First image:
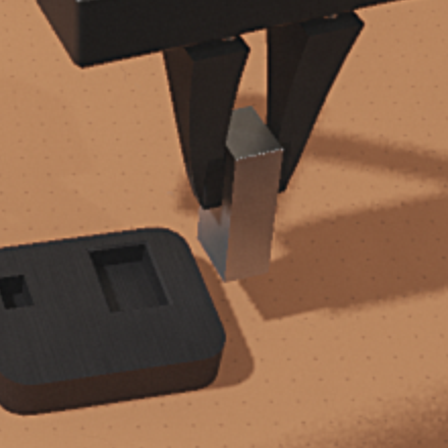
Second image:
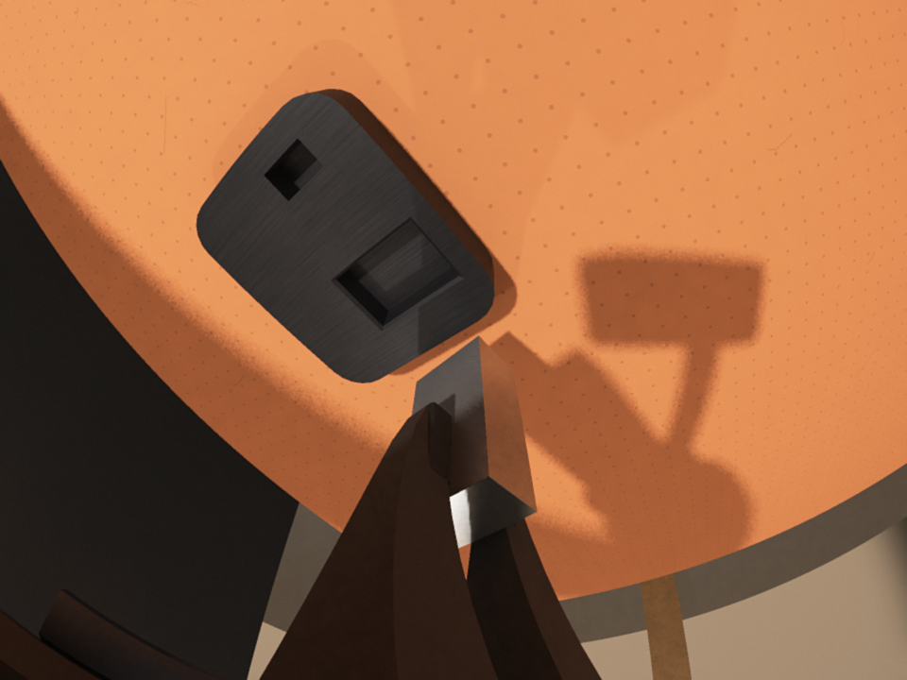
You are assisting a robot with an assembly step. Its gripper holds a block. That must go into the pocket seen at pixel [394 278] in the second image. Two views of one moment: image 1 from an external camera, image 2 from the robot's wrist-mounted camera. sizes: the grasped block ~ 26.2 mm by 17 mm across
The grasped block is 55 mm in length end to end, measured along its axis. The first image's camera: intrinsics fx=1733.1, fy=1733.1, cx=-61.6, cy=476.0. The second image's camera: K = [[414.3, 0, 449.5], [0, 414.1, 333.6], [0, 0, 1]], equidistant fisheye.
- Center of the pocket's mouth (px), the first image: (129, 275)
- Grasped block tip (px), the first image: (232, 255)
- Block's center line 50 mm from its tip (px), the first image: (242, 143)
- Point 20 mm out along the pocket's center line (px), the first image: (135, 236)
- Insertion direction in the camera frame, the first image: [-0.03, 0.60, 0.80]
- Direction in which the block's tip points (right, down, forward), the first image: [0.05, 0.67, 0.74]
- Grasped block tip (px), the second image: (464, 376)
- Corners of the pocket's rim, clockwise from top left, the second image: (335, 281), (410, 221), (458, 277), (382, 328)
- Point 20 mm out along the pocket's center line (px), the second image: (380, 317)
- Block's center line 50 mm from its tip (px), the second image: (465, 503)
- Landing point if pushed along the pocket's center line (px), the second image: (465, 363)
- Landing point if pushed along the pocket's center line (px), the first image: (229, 267)
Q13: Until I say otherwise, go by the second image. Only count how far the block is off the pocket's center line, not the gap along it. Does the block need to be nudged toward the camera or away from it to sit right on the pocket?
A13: Toward it
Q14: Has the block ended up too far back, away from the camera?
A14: Yes
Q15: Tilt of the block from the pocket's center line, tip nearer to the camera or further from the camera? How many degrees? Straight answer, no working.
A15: Further, 7.1°
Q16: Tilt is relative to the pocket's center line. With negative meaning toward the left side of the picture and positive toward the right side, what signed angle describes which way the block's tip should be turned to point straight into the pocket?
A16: +1.7°
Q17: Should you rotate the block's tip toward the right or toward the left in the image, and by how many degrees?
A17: Toward the right, 1.7°
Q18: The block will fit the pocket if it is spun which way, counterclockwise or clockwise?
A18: clockwise
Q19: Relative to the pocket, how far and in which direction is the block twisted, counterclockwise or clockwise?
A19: It's twisted 3.9° counterclockwise.
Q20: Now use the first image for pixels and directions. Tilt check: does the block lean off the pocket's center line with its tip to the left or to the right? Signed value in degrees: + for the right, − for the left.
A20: 5.9
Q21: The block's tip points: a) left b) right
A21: b
